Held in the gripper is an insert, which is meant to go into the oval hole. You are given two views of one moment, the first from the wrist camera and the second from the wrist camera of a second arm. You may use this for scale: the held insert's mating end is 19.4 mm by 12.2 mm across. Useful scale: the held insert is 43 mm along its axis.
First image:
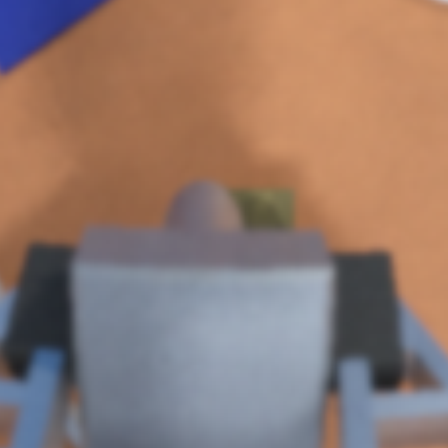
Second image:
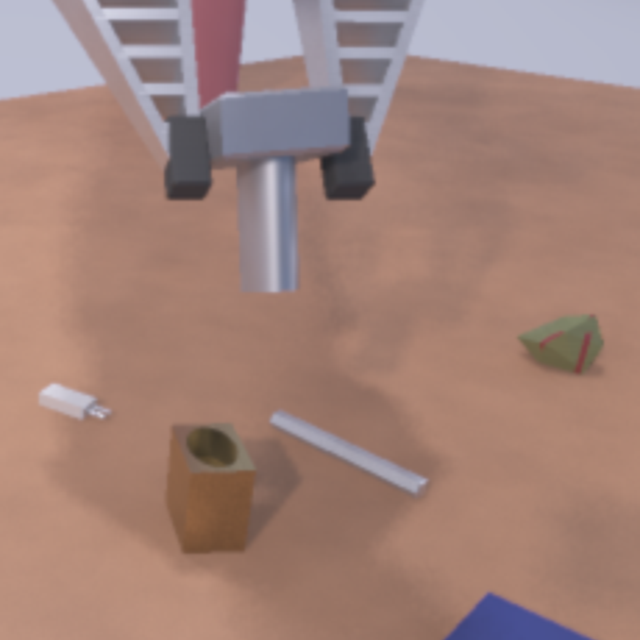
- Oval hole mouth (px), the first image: (253, 245)
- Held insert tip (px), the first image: (202, 238)
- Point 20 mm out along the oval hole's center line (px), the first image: (255, 249)
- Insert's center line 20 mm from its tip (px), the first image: (202, 294)
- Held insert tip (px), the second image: (269, 290)
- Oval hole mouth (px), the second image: (212, 446)
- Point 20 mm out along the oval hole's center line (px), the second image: (219, 377)
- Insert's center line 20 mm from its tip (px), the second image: (266, 202)
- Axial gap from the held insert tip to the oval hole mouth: 43.9 mm
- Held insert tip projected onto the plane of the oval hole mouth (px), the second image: (248, 451)
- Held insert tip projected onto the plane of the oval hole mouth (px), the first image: (210, 230)

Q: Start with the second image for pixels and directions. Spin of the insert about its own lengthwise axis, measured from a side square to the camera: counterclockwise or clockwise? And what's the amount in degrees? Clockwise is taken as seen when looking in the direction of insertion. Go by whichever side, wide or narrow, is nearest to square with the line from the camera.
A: 18 degrees counterclockwise

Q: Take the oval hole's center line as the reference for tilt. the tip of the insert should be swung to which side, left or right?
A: left

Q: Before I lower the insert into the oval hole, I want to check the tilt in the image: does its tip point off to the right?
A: Yes

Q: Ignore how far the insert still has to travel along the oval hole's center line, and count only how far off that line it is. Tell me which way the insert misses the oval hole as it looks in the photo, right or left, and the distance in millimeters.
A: Right, 9.0 millimeters

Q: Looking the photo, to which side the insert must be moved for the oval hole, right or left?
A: Left

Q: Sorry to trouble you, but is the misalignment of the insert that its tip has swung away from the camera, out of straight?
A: No

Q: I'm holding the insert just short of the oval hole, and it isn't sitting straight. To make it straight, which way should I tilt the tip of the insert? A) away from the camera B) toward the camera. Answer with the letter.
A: A

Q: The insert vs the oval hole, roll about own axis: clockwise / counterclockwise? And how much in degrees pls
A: 1 degree counterclockwise

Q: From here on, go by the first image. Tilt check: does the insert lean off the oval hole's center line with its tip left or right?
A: Left

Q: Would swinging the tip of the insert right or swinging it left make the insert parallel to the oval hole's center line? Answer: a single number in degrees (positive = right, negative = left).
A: 2

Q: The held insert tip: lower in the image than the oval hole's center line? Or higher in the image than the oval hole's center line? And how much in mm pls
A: 2.9 mm higher

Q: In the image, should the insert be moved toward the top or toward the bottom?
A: Bottom
